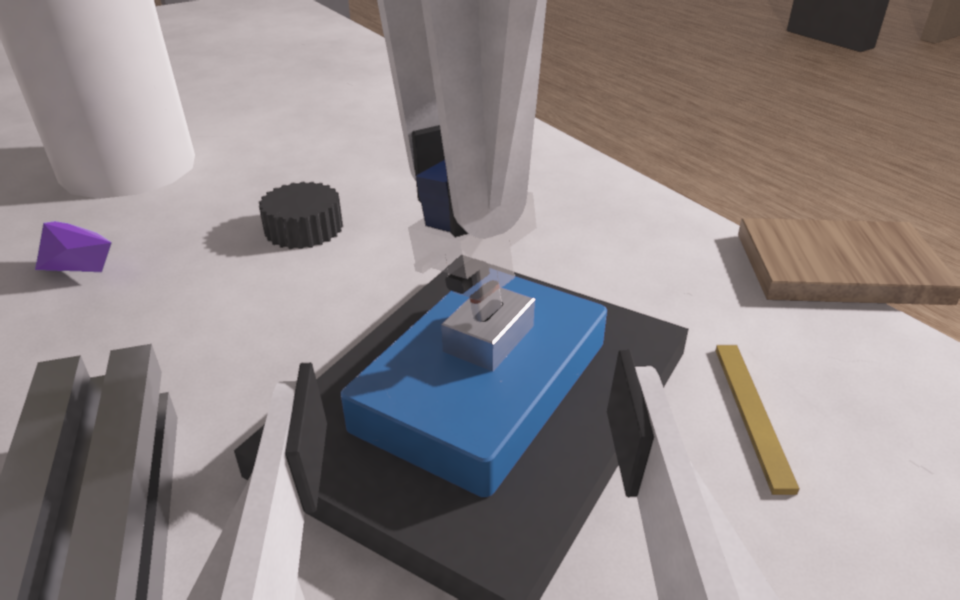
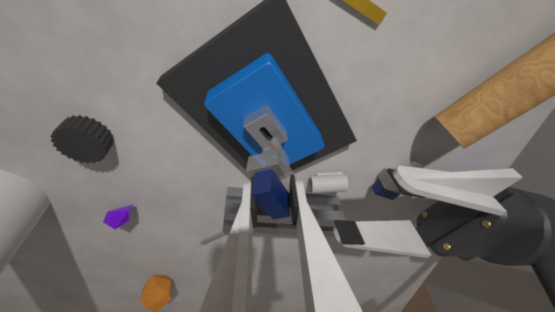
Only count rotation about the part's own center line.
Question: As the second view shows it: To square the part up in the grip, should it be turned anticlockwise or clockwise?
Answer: clockwise

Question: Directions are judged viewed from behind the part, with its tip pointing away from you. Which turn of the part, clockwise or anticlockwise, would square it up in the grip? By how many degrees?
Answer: clockwise, 24 deg

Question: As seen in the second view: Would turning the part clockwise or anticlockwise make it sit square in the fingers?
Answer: clockwise

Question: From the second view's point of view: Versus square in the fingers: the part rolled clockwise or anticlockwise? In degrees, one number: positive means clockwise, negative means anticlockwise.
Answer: -24
